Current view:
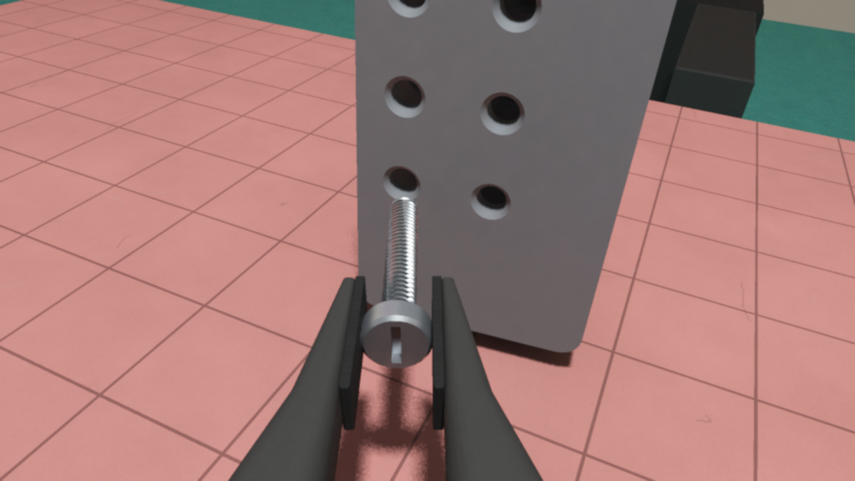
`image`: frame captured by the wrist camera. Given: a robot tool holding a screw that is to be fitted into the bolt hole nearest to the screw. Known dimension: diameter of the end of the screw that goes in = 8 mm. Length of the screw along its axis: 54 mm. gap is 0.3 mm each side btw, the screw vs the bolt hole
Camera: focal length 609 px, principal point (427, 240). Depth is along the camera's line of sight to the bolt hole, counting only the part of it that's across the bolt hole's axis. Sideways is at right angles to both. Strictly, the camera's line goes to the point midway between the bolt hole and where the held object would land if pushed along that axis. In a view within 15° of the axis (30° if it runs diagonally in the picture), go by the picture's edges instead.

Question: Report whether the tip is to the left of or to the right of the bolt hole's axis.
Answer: right
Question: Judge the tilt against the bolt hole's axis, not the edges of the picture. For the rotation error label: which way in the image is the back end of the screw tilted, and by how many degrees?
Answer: Right, 15°
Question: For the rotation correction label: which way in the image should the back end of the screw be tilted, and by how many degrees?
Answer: Left, 15°
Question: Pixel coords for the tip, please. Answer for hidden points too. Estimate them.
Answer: (404, 208)
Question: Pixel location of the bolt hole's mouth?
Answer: (401, 183)
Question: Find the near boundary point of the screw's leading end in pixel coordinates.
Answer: (410, 198)
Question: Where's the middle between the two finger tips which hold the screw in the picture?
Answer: (399, 296)
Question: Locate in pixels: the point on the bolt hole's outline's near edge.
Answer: (408, 173)
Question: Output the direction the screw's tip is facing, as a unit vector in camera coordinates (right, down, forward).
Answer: [0.00, -0.57, 0.82]
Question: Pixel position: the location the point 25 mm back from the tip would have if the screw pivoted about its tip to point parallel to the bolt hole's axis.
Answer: (371, 258)
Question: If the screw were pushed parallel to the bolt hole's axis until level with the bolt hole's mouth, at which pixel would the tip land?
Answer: (413, 194)
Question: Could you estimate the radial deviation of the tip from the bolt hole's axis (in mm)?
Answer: 4.6
